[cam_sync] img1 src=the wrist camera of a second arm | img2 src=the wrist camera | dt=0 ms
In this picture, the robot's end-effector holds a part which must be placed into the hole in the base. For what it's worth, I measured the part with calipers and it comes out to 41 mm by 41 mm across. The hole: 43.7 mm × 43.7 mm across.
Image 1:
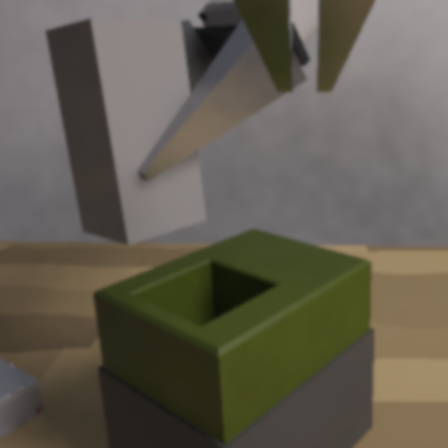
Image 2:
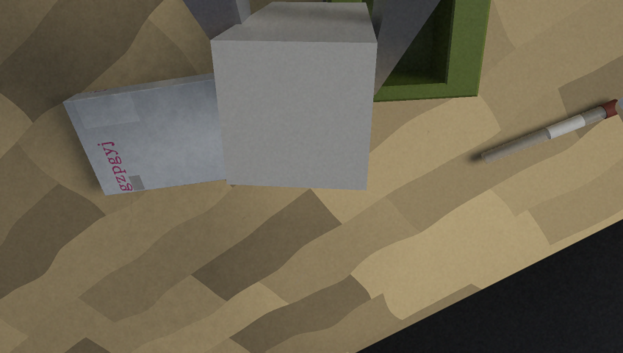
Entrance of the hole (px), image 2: [405, 42]
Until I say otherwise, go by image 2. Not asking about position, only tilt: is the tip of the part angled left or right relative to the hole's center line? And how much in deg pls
Right, 4.9 deg
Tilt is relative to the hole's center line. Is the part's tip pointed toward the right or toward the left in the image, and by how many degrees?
Toward the right, 4.9°
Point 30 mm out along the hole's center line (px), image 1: [201, 221]
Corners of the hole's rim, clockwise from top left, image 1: [132, 292], [210, 259], [278, 283], [201, 324]
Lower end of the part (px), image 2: [318, 50]
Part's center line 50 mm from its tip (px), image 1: [128, 119]
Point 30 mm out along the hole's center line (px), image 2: [419, 55]
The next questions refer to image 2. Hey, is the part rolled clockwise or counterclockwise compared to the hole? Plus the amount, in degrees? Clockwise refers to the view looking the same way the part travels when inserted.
Clockwise, 3.3 deg
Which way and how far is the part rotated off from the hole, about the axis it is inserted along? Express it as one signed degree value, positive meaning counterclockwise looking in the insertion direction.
-3.3°
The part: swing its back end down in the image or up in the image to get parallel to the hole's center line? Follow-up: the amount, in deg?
Up, 0.3 deg
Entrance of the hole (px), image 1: [206, 288]
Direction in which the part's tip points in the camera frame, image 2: [0.09, -0.48, 0.87]
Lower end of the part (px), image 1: [145, 226]
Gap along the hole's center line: 18.2 mm
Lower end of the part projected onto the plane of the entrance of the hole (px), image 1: [148, 261]
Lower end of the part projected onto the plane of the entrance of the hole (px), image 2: [317, 42]
